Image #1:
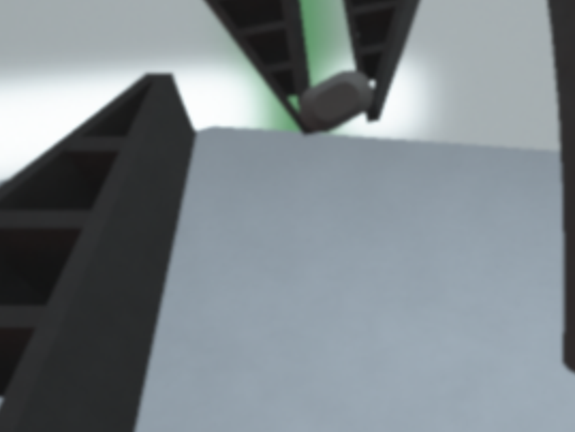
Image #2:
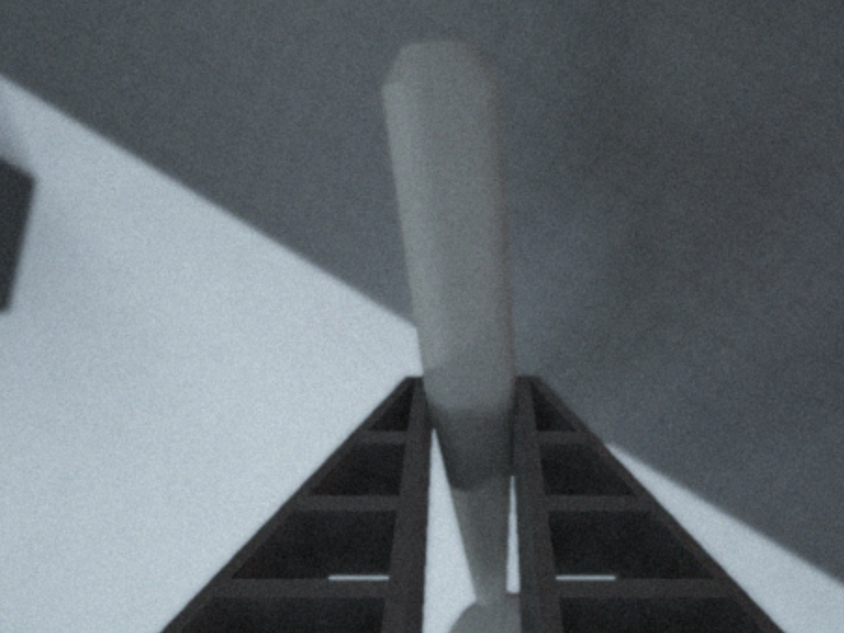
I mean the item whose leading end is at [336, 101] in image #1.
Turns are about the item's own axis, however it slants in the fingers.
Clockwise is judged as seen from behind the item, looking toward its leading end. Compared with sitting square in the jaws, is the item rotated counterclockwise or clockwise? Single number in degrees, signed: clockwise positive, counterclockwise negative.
18
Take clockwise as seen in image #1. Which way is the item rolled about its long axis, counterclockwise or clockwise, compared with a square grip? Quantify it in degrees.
counterclockwise, 18°
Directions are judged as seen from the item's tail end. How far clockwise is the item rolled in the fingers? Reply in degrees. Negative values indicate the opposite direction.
18
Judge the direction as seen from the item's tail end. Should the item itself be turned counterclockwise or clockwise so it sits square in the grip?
counterclockwise
